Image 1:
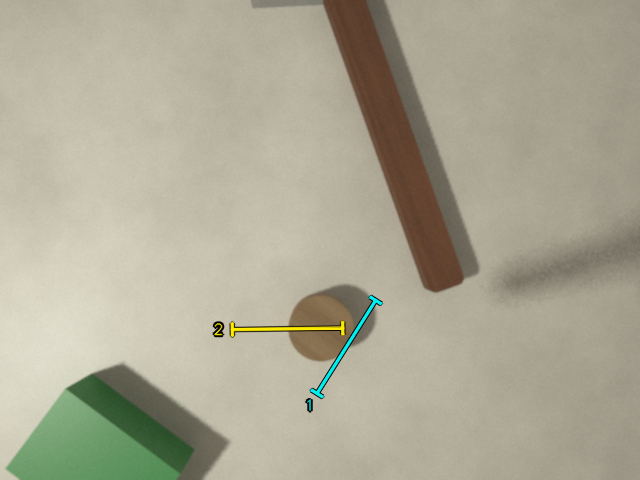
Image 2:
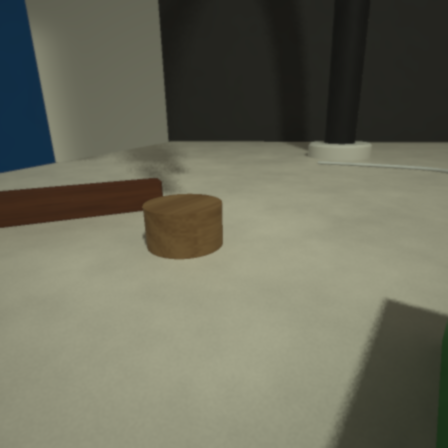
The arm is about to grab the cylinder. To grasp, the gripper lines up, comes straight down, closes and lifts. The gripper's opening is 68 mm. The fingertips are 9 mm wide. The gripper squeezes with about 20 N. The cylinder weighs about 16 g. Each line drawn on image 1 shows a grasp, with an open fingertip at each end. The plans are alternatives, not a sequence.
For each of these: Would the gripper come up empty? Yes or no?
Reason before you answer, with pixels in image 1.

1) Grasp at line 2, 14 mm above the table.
Open fingertips: (232, 329) and (342, 328)
Way in: a finger hits the cylinder at (345, 320).
Answer: Yes

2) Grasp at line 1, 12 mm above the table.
Open fingertips: (317, 393) and (375, 300)
Way in: clear.
The fingers overlap it by 9 mm from their tips.
They only catch its edge, so the first finger pushes it aside.
Answer: Yes
